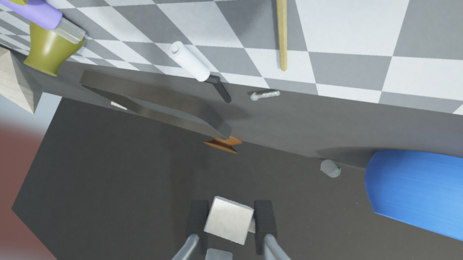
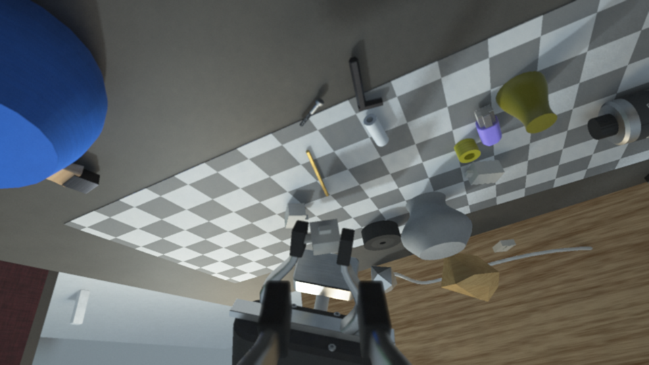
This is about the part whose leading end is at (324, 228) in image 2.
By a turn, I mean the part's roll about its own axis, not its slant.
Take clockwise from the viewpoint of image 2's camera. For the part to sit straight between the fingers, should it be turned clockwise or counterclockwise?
Clockwise
